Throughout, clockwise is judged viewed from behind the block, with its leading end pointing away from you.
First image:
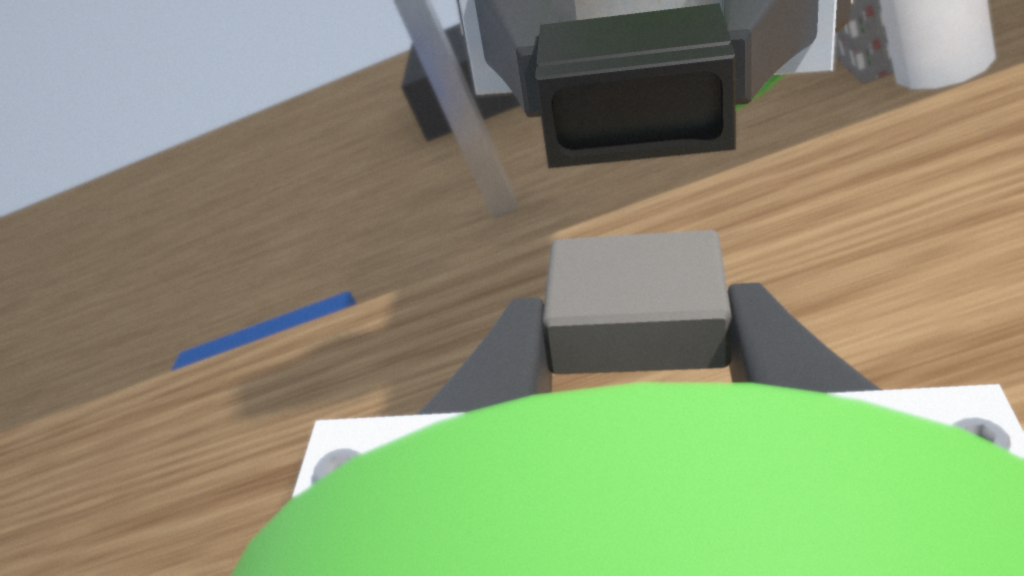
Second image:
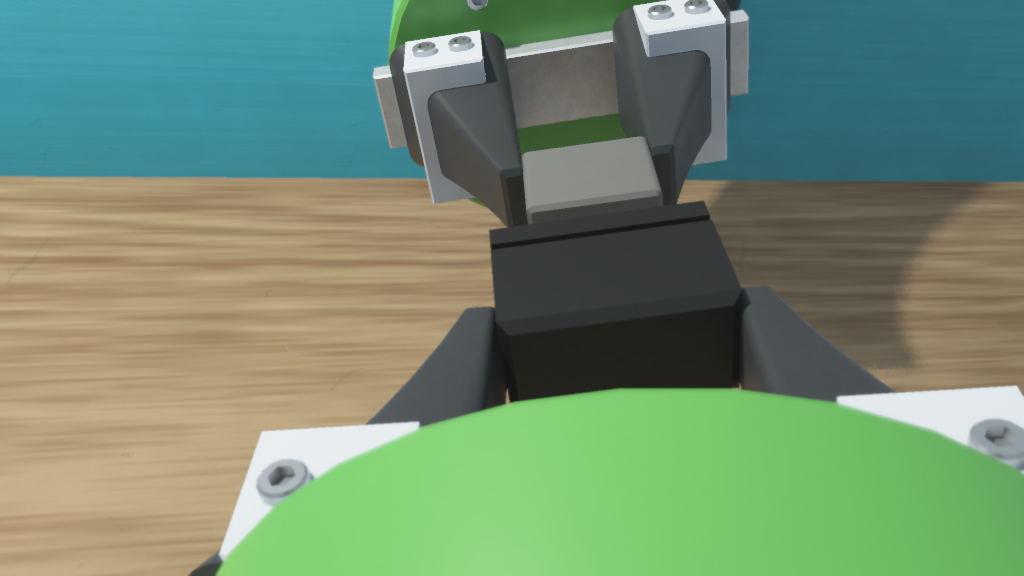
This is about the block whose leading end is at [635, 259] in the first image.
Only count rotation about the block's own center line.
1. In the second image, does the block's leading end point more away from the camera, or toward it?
Toward
